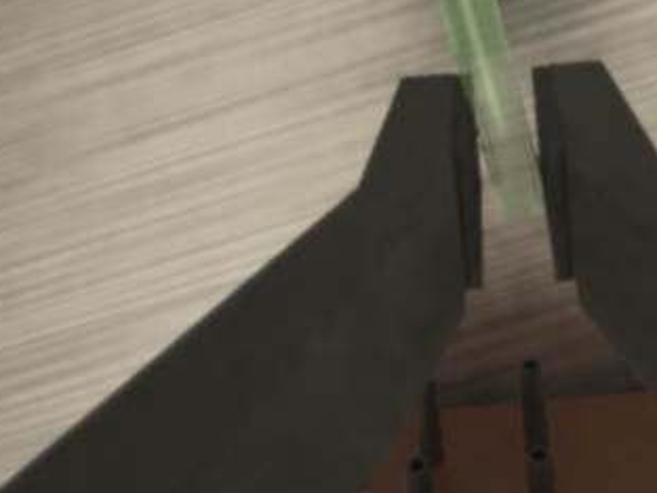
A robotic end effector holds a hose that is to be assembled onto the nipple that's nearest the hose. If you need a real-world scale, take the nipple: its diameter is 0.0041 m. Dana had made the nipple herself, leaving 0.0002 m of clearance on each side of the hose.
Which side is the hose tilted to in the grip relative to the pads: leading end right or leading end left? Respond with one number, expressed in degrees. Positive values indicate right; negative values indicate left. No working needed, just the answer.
9
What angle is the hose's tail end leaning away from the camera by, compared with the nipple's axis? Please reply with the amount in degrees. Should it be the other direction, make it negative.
-15
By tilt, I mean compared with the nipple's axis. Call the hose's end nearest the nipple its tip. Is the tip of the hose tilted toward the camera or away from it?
away
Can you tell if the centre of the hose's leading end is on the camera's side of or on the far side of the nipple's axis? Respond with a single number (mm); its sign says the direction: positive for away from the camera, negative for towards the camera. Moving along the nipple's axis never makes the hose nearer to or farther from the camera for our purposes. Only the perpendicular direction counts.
4
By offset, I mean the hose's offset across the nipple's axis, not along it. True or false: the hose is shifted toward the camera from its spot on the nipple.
False
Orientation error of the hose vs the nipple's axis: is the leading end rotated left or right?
Right
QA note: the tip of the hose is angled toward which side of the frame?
Right
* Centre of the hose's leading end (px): [523, 201]
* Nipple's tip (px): [538, 455]
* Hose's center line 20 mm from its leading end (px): [490, 84]
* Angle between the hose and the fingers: 75°
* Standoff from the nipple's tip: 35 mm
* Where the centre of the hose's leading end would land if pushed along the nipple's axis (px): [542, 432]
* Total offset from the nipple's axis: 4 mm
